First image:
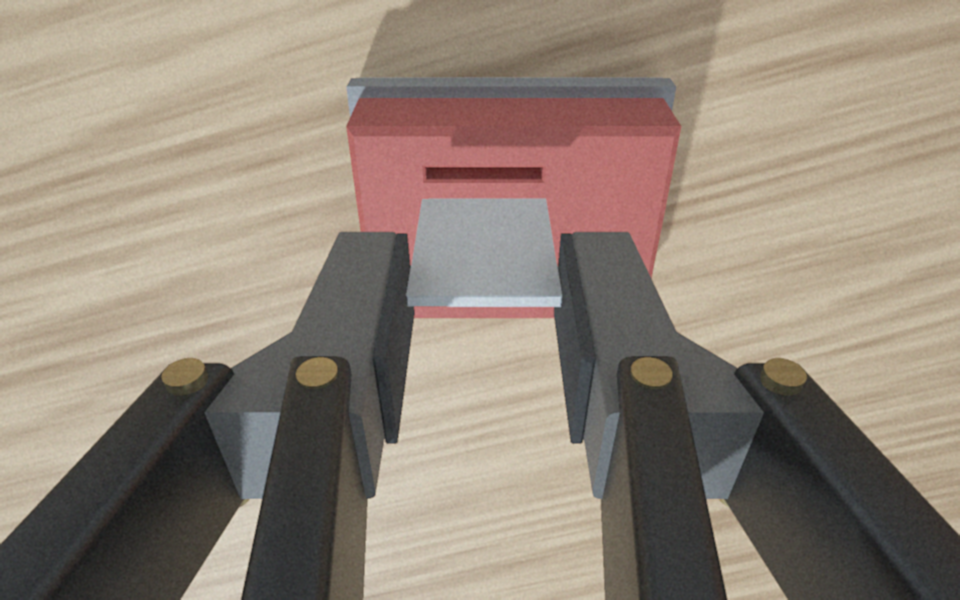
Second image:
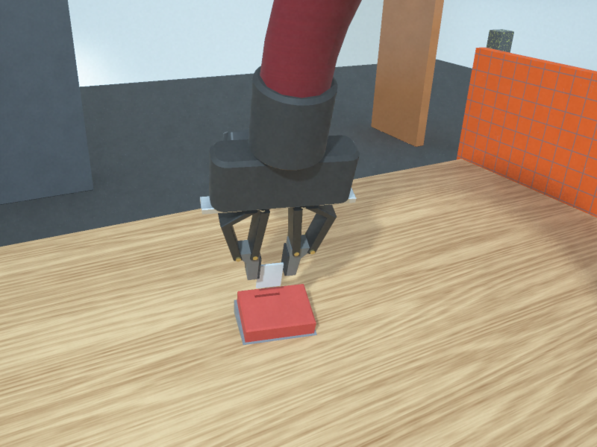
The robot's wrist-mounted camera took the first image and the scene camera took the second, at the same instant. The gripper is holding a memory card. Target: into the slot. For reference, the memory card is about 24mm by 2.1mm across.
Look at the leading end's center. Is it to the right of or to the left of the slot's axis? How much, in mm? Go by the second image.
0.0 mm
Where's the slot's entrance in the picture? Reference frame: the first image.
(484, 174)
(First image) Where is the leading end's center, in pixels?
(484, 203)
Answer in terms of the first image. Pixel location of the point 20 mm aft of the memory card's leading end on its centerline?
(484, 259)
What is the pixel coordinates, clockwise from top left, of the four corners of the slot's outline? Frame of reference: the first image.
(424, 168), (543, 168), (542, 180), (425, 180)
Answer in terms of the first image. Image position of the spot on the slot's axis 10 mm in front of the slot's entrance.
(484, 196)
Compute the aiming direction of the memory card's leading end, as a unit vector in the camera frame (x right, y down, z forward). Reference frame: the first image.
[0.00, -0.61, 0.79]
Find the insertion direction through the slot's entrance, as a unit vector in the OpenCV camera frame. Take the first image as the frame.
[0.00, -0.61, 0.79]
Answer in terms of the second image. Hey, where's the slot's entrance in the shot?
(267, 294)
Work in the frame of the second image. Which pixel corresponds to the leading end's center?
(268, 286)
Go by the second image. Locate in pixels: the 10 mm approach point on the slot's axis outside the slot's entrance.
(268, 288)
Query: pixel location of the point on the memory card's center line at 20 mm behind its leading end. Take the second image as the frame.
(269, 272)
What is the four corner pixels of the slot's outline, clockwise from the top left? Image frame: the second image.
(254, 294), (279, 292), (279, 294), (255, 297)
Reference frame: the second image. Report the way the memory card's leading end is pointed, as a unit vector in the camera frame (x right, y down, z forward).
[-0.11, 0.72, 0.68]
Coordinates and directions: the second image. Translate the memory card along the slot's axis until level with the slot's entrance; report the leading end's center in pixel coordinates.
(267, 294)
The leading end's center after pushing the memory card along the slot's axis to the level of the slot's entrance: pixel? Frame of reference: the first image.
(484, 174)
